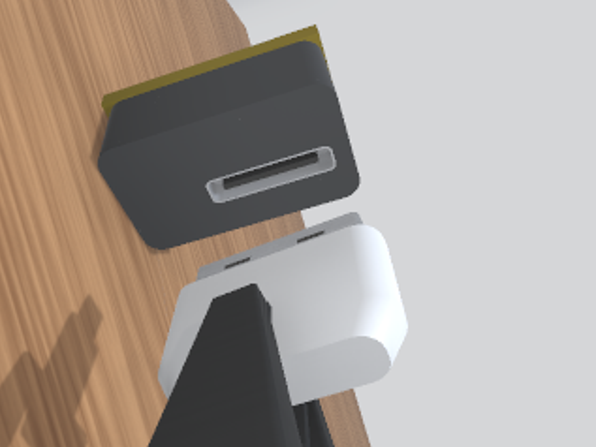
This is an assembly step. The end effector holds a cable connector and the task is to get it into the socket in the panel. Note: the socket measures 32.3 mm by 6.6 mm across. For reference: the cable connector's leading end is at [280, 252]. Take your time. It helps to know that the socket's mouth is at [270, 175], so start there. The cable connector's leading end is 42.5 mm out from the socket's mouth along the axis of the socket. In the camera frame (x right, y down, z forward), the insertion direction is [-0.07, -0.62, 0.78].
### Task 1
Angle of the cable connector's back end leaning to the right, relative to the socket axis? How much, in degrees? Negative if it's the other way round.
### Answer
-5
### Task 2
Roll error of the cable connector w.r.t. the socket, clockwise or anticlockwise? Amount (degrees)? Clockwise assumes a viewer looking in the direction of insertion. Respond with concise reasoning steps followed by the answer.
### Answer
Across its leading end, its midline runs from [203, 280] to [363, 223]
Matched to the socket, that would run from [199, 272] to [366, 231]
So it's rolled about 7° anticlockwise
Answer: 7° anticlockwise
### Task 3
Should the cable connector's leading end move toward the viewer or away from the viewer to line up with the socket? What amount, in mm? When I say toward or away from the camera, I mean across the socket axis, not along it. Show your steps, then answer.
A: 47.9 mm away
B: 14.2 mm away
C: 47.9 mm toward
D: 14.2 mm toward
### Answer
Leading end at [280, 252], socket at [270, 175]
Gap along the axis ≈ 42.5 mm
Pushed straight in, it lands at [264, 128]
Its miss has a component of 47.2 px toward the viewer
Scale that way ≈ 3.33 px/mm
Offset = 47.2 / 3.33 = 14.2 mm
Answer: B
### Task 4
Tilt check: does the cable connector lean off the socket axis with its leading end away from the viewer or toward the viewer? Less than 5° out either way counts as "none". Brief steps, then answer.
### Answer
If it were straight, the cable connector would be seen about 45° from end-on
It's seen about 34° from end-on
Its back end leans 45 - 34 = 11° toward the viewer, so its leading end points away from the viewer
Answer: Away
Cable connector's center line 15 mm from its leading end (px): [279, 305]
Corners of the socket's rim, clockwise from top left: [206, 183], [328, 146], [334, 167], [215, 202]
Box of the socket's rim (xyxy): [206, 146, 334, 202]
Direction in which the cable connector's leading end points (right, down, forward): [0.04, -0.48, 0.88]
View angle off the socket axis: 37°
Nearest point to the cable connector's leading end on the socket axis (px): [287, 303]
